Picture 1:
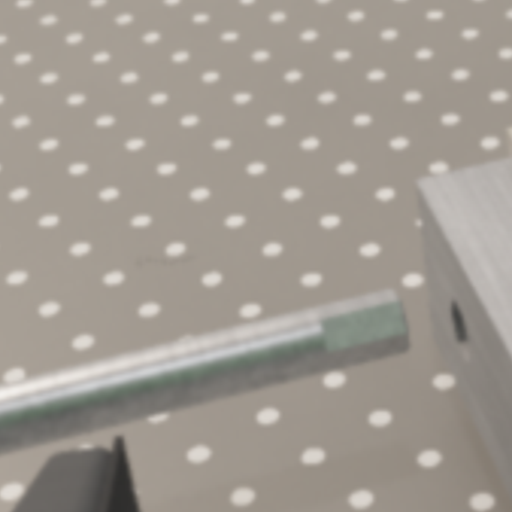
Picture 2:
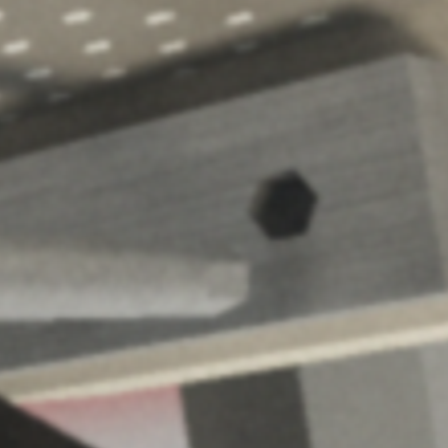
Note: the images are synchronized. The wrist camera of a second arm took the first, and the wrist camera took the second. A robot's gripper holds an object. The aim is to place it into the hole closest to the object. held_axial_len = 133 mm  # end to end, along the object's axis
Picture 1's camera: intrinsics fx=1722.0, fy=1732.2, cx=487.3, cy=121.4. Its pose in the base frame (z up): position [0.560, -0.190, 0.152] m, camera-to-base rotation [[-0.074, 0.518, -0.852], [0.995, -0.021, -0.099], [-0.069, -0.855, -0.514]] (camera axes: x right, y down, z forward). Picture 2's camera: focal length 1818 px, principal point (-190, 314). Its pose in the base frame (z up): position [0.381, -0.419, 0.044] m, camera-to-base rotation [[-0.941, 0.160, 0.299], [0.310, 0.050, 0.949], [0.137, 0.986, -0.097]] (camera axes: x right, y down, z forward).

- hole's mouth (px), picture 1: (460, 329)
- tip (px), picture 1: (402, 319)
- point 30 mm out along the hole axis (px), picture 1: (223, 390)
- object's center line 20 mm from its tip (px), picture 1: (237, 360)
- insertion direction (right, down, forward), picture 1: [0.95, -0.21, 0.23]
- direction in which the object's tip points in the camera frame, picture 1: [0.95, -0.21, 0.22]
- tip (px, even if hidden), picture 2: (221, 278)
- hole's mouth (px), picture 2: (282, 205)
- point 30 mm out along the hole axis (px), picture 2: (145, 195)
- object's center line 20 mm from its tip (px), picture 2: (127, 277)
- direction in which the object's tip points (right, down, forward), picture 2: [0.64, -0.01, 0.77]
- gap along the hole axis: 0.008 m
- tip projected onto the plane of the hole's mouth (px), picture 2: (255, 278)
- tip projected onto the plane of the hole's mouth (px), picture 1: (466, 303)

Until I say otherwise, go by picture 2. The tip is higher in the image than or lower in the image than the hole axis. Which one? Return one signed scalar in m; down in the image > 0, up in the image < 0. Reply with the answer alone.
0.008

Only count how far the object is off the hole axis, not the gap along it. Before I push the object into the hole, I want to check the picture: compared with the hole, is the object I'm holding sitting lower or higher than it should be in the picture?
lower

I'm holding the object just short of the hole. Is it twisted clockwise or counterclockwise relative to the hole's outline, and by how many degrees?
Counterclockwise, 14 degrees.

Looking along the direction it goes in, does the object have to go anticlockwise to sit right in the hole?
No

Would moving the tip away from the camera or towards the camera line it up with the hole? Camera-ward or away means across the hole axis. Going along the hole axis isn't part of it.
towards

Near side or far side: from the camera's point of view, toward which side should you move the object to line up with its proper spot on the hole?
Near side
